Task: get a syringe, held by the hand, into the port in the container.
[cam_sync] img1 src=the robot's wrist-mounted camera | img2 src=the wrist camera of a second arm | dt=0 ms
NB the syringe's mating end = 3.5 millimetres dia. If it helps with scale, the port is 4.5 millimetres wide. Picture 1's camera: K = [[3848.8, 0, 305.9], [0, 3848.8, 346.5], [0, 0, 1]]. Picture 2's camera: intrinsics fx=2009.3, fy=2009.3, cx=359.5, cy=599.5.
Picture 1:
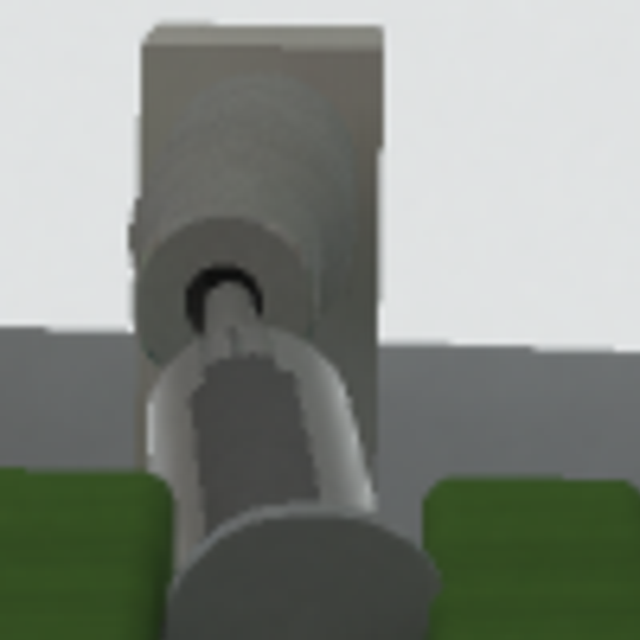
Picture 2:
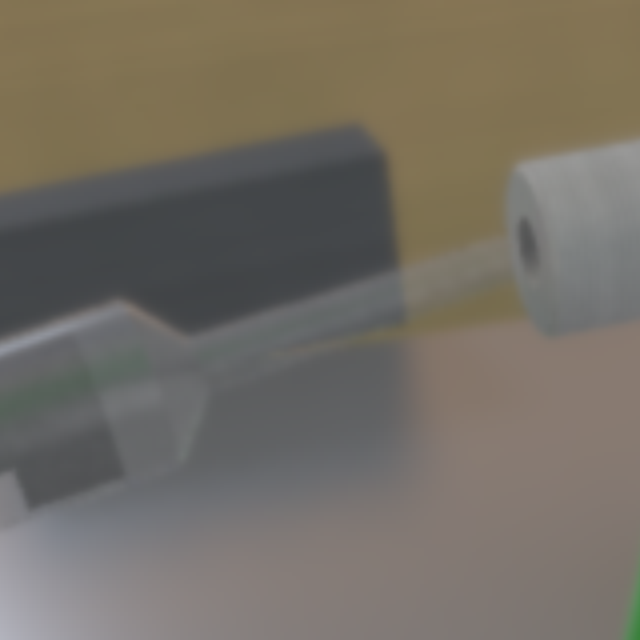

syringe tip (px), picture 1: (228, 306)
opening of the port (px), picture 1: (223, 303)
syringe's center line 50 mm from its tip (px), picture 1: (278, 600)
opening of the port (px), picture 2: (529, 252)
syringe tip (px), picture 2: (507, 258)
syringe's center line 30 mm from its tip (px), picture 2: (40, 422)
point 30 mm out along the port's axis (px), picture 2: (44, 346)
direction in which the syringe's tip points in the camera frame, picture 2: [0.93, -0.35, 0.13]
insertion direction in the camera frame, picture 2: [0.97, -0.21, 0.12]
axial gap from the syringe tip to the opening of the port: 1.5 mm
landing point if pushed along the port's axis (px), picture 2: (530, 253)
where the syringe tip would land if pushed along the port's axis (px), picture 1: (229, 303)
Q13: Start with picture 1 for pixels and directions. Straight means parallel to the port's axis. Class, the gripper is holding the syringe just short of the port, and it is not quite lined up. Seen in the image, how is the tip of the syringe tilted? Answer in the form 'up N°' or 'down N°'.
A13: up 7°
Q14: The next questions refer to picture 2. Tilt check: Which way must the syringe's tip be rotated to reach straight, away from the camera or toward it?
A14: The tip must be rotated 2° toward the camera.
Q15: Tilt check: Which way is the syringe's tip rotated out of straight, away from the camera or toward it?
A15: The tip is rotated 2° away from the camera.
